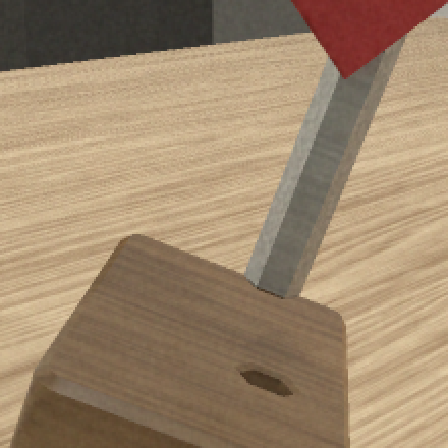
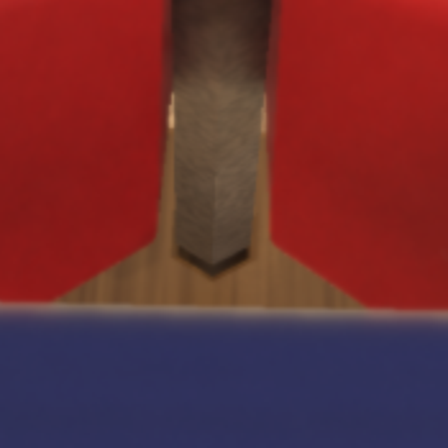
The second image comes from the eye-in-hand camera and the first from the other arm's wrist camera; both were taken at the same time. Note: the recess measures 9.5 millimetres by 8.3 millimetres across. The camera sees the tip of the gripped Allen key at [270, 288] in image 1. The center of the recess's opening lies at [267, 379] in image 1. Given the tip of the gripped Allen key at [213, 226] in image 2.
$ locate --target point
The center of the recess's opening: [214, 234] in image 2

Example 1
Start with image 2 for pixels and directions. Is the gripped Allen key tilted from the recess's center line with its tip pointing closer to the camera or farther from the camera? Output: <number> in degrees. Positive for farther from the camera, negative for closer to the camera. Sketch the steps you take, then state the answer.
If it were straight, the gripped Allen key would be seen about 24° from end-on
It's seen about 24° from end-on
Its tail end leans 24 - 24 = 0°
Final answer: 0

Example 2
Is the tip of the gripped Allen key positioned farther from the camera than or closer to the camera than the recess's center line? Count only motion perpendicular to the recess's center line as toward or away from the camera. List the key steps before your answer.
Image 2: tip at [213, 226], recess at [214, 234]
Image 1: tip at [270, 288], recess at [267, 379]
Let g be the gap along the axis, d the offset away from image 2's camera, and s the offset to the right in image 2
s ≈ -0.2 mm
In image 2 it looks 0.9 mm out along the axis: 0.4 g + 0.92 d = 0.9
In image 1 it looks 12.7 mm out along the axis: 0.94 g + 0.02 d - 0.33 s = 12.7
Solving: g = 13.5 mm, d = -4.9 mm
Final answer: Closer

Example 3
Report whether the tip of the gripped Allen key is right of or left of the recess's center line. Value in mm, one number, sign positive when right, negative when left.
-0.2
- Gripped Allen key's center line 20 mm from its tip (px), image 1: [321, 162]
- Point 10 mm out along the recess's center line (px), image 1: [292, 321]
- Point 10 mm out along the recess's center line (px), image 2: [217, 197]
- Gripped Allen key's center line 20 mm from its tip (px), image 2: [217, 138]
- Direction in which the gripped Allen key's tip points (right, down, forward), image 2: [-0.07, 0.61, 0.79]
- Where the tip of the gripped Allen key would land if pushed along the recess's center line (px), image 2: [209, 275]
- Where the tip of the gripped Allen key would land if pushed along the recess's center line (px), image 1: [238, 367]
